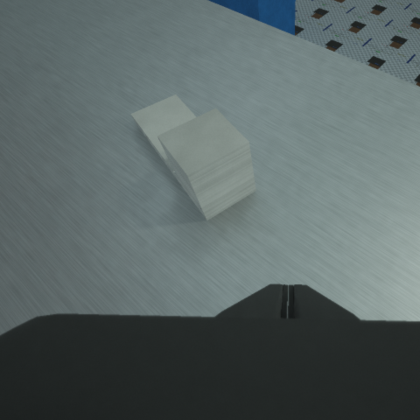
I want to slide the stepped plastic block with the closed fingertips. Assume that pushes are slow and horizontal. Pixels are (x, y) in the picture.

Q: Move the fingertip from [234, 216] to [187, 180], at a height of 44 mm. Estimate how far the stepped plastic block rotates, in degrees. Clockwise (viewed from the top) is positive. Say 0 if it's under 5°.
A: 9
